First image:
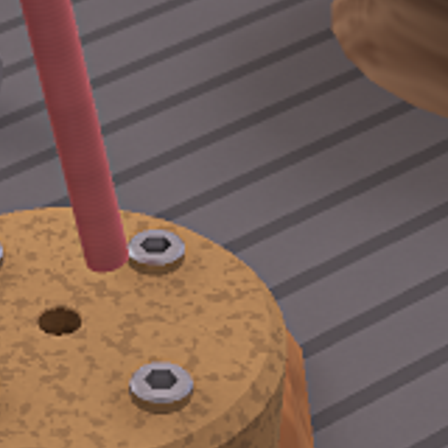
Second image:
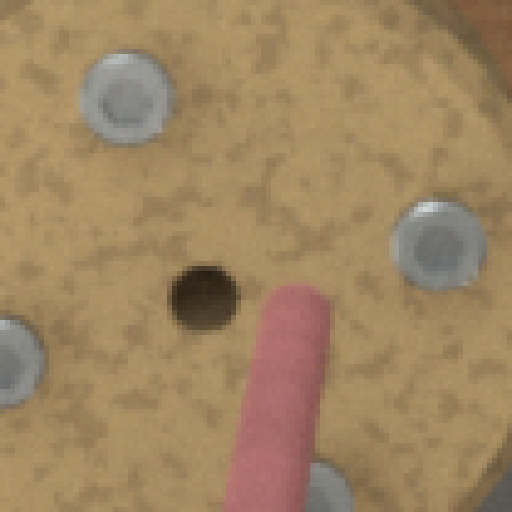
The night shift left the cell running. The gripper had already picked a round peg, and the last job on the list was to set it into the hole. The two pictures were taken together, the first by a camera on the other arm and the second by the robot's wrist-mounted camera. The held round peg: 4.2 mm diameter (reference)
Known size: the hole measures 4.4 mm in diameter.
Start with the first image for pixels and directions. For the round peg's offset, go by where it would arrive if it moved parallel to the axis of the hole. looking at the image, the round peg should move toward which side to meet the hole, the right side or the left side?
the left side

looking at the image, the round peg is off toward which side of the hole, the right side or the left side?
the right side

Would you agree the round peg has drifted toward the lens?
Yes

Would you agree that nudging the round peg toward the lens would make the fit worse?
Yes

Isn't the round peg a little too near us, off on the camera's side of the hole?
Yes

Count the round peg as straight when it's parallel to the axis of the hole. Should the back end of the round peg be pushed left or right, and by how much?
Right, 11°

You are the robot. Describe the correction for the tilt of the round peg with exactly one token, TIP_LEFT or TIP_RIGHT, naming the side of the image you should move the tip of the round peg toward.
TIP_LEFT

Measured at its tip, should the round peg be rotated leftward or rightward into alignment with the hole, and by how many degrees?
Leftward, 11°
